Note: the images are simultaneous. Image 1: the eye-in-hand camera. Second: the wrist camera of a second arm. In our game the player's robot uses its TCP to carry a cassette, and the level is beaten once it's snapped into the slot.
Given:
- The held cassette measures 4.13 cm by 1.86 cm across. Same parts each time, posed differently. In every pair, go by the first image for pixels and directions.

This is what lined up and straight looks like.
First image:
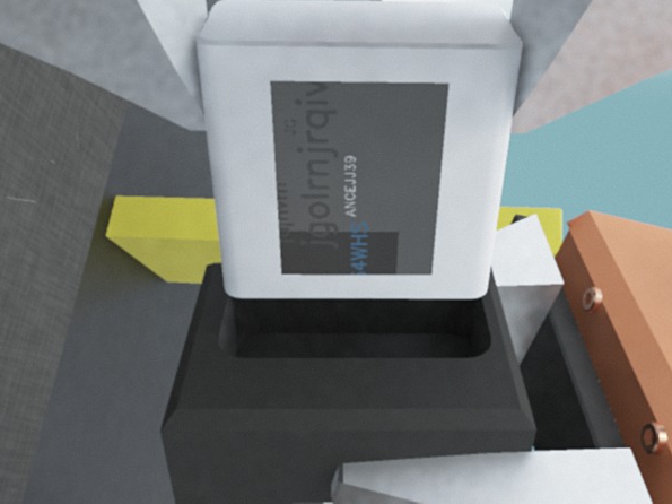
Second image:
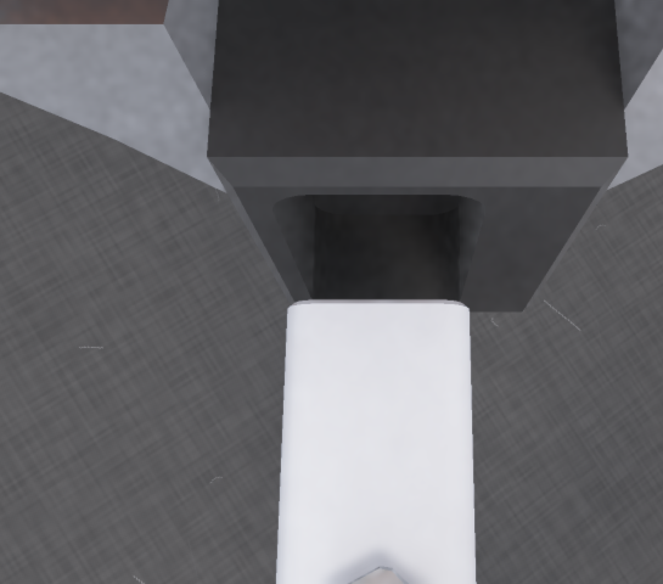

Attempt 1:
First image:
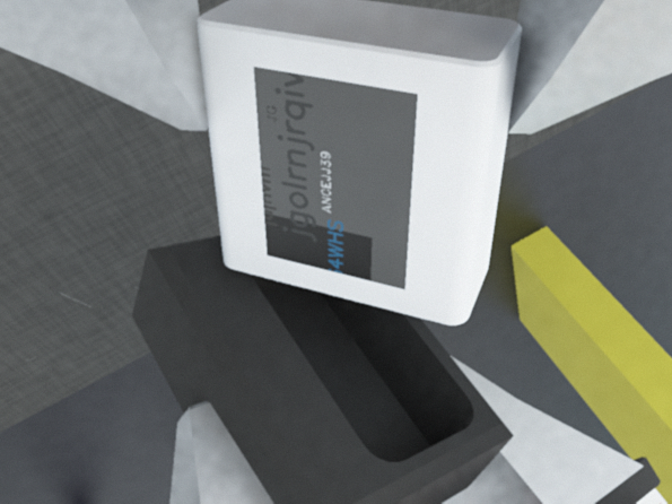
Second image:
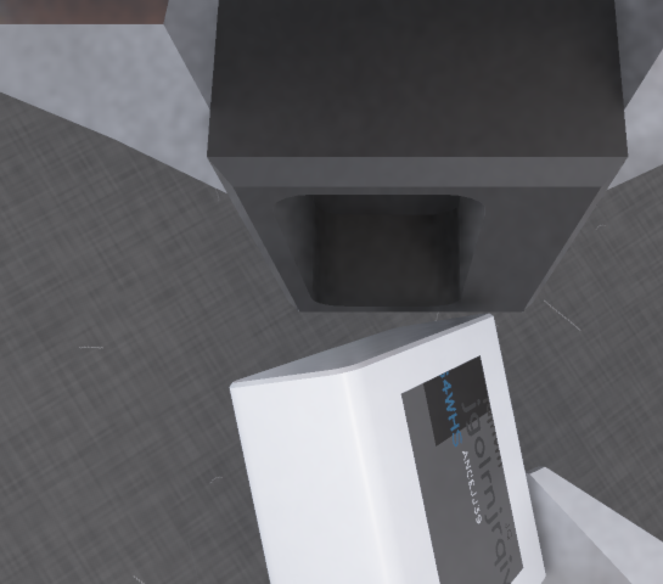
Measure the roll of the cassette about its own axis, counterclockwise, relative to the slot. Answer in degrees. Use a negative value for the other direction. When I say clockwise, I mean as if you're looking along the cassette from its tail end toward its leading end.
32
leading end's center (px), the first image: (356, 264)
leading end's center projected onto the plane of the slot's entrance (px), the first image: (338, 300)

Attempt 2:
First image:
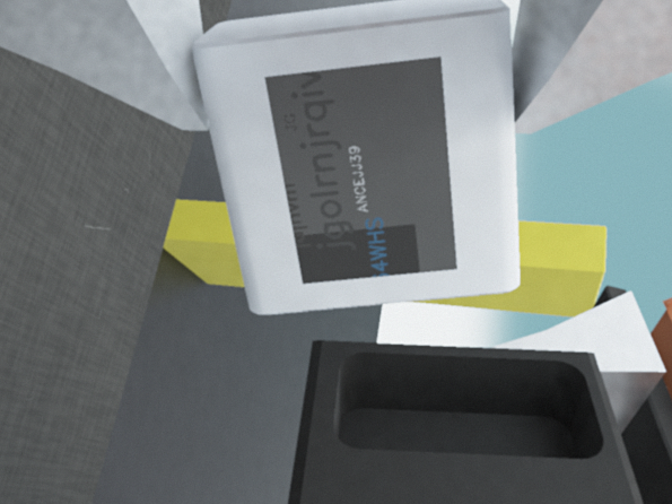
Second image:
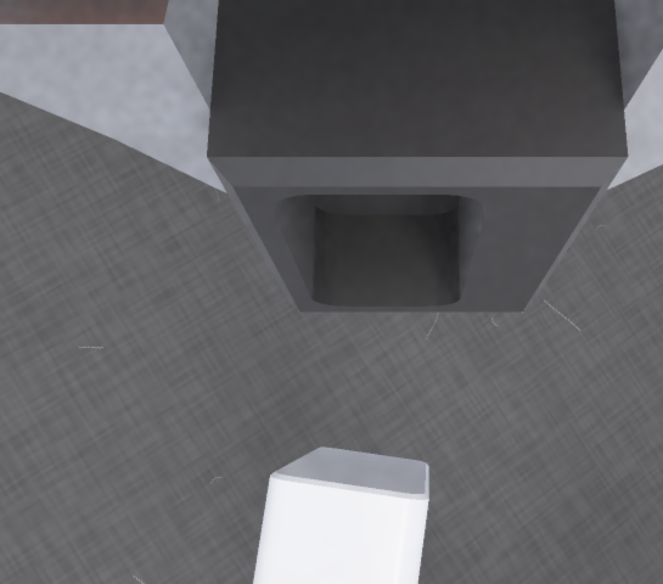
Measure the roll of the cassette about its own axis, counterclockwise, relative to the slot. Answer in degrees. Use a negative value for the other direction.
1
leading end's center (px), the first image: (383, 275)
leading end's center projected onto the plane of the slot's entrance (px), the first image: (378, 385)

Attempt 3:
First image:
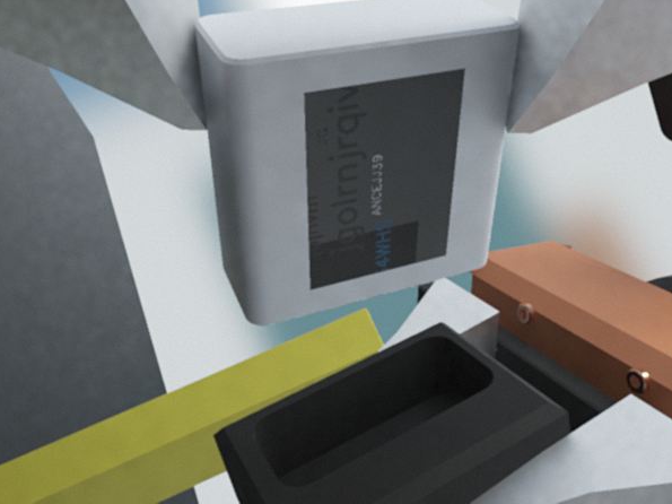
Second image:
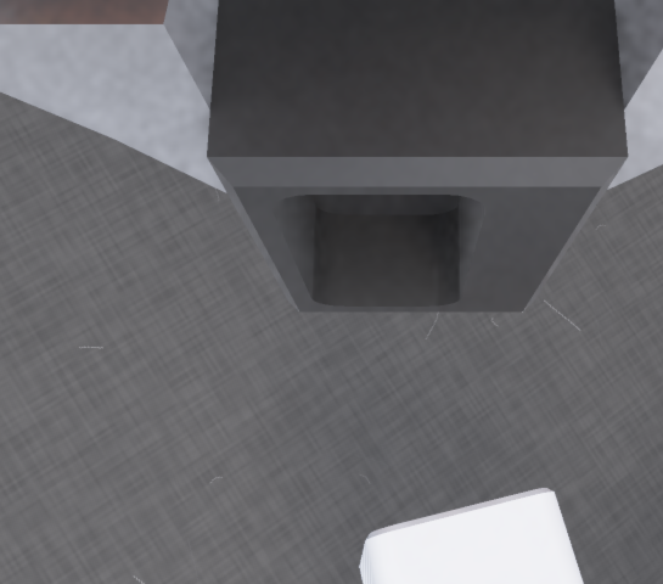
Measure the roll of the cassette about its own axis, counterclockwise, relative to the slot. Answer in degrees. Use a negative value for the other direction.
-5
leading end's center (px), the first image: (356, 264)
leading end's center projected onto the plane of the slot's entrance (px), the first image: (393, 419)

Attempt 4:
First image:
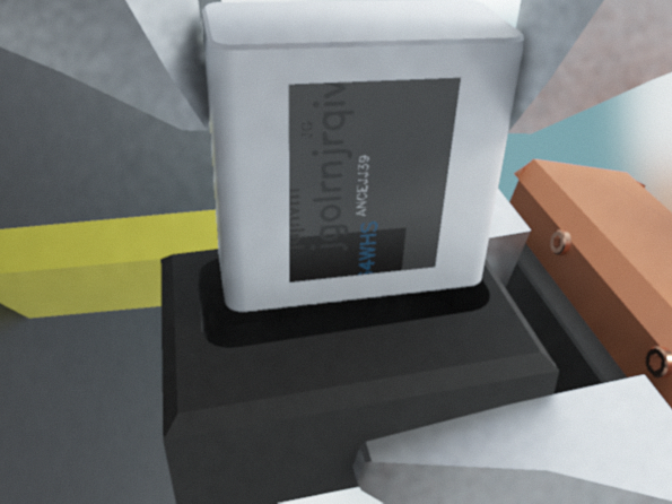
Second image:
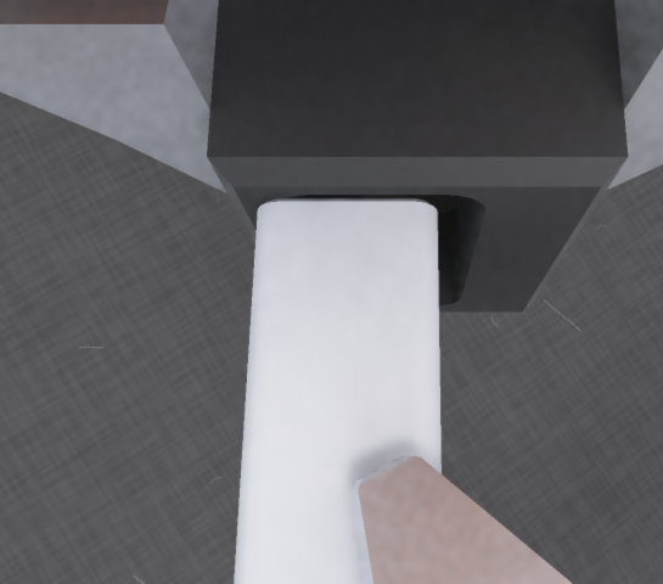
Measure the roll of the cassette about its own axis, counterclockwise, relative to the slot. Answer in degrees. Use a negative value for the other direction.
0
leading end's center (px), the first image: (348, 265)
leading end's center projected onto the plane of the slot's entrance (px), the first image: (348, 270)
